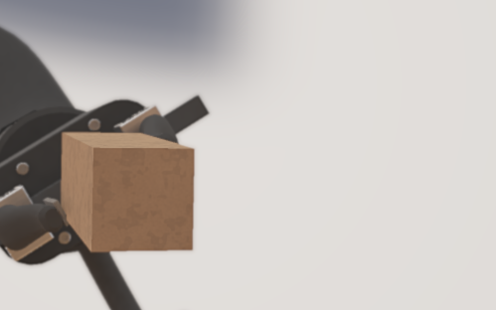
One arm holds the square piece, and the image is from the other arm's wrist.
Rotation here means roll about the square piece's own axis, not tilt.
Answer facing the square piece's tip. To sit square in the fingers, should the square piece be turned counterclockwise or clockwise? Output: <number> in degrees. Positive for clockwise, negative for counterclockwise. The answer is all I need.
-32
